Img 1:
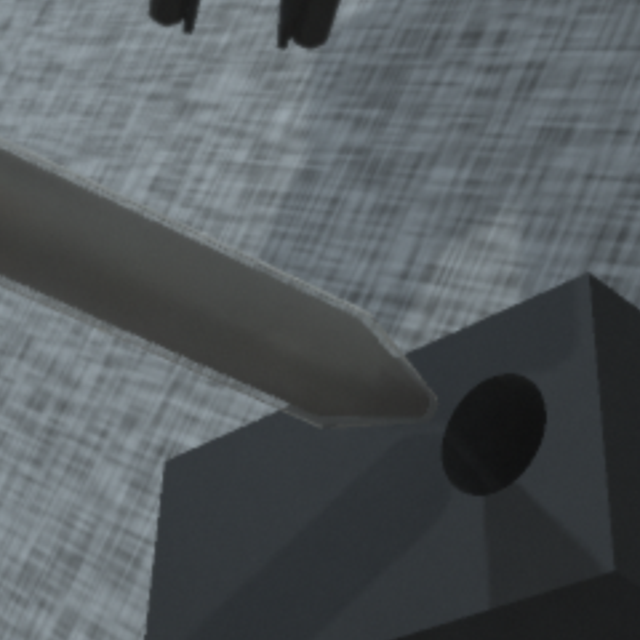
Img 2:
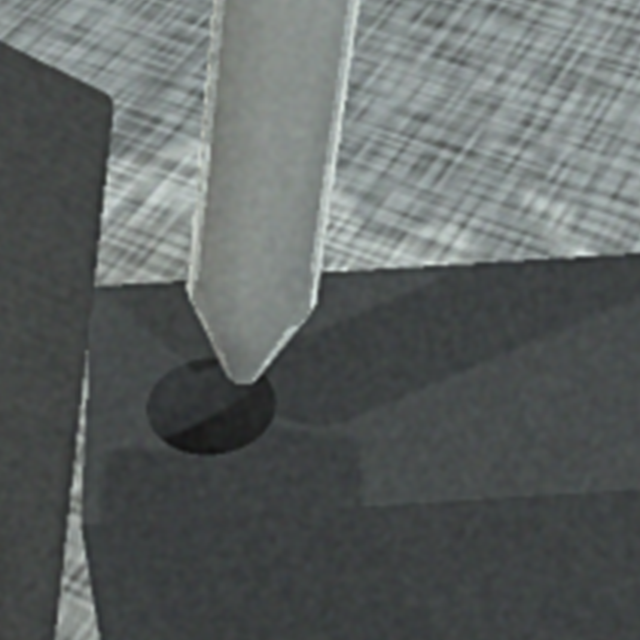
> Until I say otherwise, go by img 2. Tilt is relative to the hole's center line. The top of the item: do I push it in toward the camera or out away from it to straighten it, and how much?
In toward the camera, 2 degrees
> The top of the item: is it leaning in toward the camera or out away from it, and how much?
Out away from the camera, 2 degrees
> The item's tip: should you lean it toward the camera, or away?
away
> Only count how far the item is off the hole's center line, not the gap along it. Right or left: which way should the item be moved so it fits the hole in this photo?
left
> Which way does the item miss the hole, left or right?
right
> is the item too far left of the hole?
no
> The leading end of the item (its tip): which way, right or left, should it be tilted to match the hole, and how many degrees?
Right, 8°
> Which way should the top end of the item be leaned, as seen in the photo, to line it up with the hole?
Left
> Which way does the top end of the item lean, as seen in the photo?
Right
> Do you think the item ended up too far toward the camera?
Yes
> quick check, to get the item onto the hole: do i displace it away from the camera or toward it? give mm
away from the camera, 1 mm
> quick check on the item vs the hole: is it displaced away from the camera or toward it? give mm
toward the camera, 1 mm
